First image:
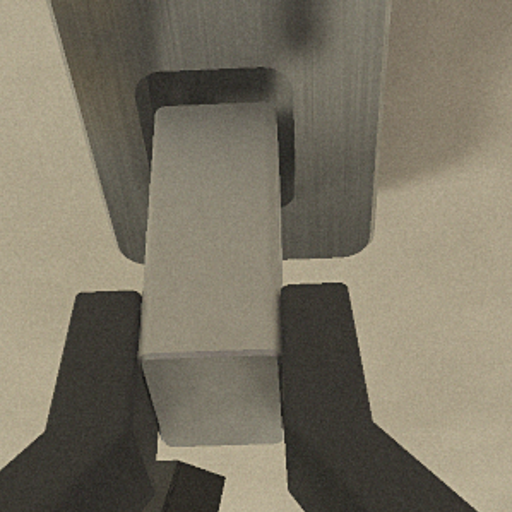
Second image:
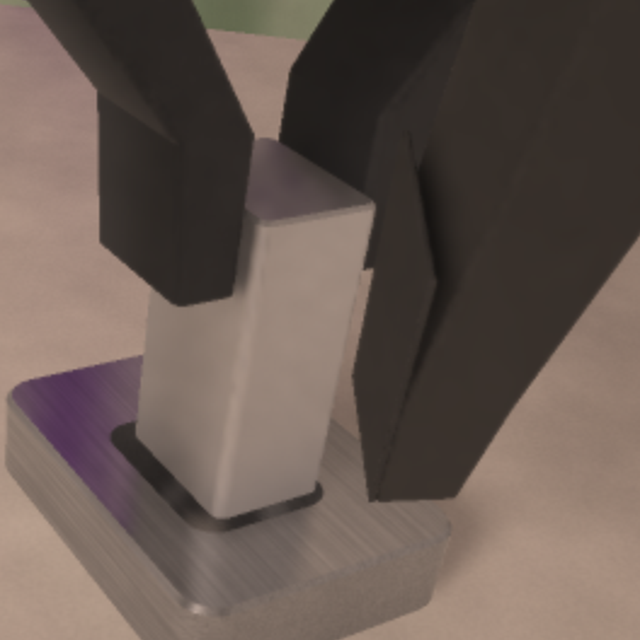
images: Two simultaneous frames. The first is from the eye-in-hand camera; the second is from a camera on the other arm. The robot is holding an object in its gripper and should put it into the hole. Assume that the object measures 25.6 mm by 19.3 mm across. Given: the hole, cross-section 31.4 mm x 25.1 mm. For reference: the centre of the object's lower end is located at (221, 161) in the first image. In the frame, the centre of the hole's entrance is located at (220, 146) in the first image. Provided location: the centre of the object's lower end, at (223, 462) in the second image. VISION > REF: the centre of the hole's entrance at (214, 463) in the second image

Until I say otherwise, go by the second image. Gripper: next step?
It's lined up and straight, so guide it straight in.
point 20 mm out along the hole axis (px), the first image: (218, 237)
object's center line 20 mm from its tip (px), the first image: (220, 253)
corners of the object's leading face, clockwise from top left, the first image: (157, 107), (272, 102), (277, 209), (177, 213)
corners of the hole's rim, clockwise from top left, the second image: (99, 429), (225, 398), (336, 498), (201, 539)
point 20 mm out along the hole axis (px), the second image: (230, 355)
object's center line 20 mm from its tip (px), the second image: (240, 354)
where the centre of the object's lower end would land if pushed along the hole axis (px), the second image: (222, 469)
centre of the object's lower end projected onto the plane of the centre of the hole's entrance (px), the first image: (221, 155)
